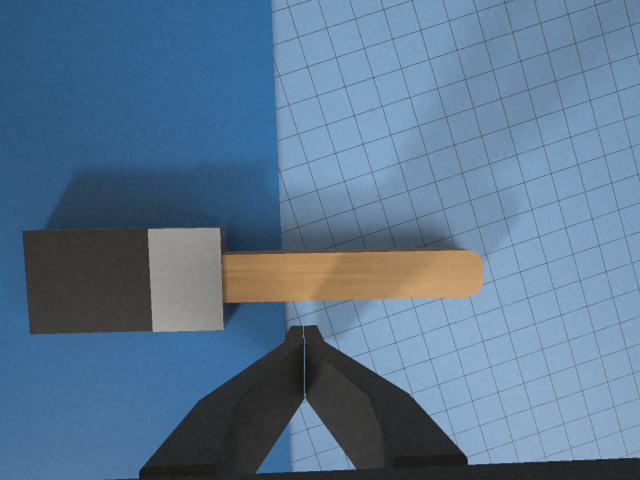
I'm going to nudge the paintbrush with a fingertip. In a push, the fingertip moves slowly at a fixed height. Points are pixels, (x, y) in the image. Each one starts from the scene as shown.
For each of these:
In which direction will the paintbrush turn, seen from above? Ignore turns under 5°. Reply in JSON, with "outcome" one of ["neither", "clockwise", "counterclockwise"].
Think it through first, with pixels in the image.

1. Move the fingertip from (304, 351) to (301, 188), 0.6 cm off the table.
Center of mass: (226, 276)
Looking along the push, its line passes 3.0 cm right of the center of mass.
Pushing on the right turns it counterclockwise.
Answer: {"outcome": "counterclockwise"}

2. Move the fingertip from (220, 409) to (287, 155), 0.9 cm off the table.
Center of mass: (226, 276)
Looking along the push, its line passes 1.1 cm right of the center of mass.
Pushing on the right turns it counterclockwise.
Answer: {"outcome": "counterclockwise"}

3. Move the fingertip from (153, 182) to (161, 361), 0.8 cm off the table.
Center of mass: (226, 276)
Looking along the push, its line passes 2.6 cm right of the center of mass.
Pushing on the right turns it counterclockwise.
Answer: {"outcome": "counterclockwise"}

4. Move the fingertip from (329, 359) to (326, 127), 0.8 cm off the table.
Center of mass: (226, 276)
Looking along the push, its line passes 3.9 cm right of the center of mass.
Pushing on the right turns it counterclockwise.
Answer: {"outcome": "counterclockwise"}

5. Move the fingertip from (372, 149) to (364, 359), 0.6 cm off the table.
Center of mass: (226, 276)
Looking along the push, its line passes 5.5 cm left of the center of mass.
Pushing on the left turns it clockwise.
Answer: {"outcome": "clockwise"}

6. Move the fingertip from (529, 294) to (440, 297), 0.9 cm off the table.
Center of mass: (226, 276)
Looking along the push, its line passes 1.0 cm left of the center of mass.
The fingertip meets that side 42° from head-on, so it slides along it, and the force ends up near the center of mass.
Answer: {"outcome": "neither"}

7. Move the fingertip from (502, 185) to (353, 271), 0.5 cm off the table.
Center of mass: (226, 276)
Looking along the push, its line passes 2.4 cm left of the center of mass.
Pushing on the left turns it clockwise.
Answer: {"outcome": "clockwise"}

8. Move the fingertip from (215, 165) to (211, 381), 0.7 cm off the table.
Center of mass: (226, 276)
Looking along the push, its line passes 0.5 cm right of the center of mass.
Pushing on the right turns it counterclockwise.
Answer: {"outcome": "counterclockwise"}
